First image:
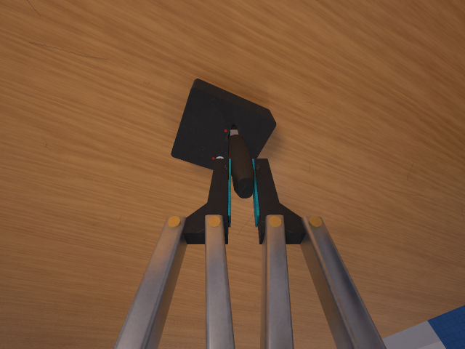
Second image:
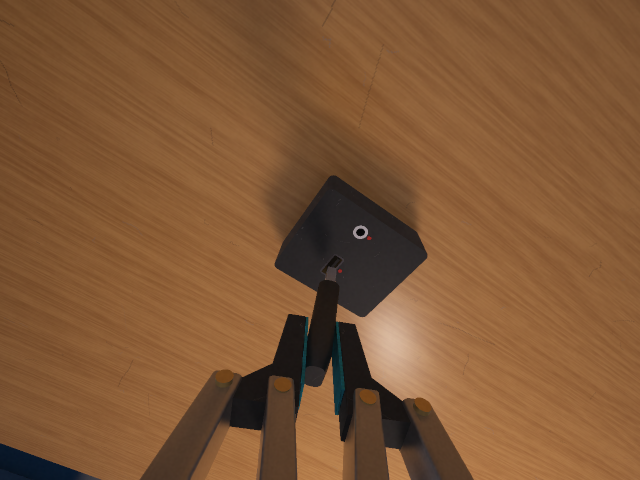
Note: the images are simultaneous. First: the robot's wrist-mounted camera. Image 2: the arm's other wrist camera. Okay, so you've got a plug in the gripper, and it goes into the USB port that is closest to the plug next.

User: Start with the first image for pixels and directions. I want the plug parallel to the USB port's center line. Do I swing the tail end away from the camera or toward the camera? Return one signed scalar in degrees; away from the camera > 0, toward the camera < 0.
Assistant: 3.0

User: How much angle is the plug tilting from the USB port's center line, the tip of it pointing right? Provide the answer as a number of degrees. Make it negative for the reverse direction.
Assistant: -3.0

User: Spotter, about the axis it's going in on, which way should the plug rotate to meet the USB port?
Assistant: Clockwise

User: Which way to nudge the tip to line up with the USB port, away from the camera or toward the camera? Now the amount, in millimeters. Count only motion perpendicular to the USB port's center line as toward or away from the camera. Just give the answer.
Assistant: 0.7 mm away
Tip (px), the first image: [233, 138]
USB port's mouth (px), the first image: [232, 133]
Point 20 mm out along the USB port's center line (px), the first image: [234, 148]
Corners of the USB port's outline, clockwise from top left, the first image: [233, 124], [239, 126], [232, 142], [226, 139]
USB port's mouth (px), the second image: [331, 265]
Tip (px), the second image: [330, 276]
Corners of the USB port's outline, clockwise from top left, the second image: [335, 255], [342, 259], [328, 275], [321, 271]
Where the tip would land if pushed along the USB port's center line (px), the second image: [331, 266]
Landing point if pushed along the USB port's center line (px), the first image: [233, 132]
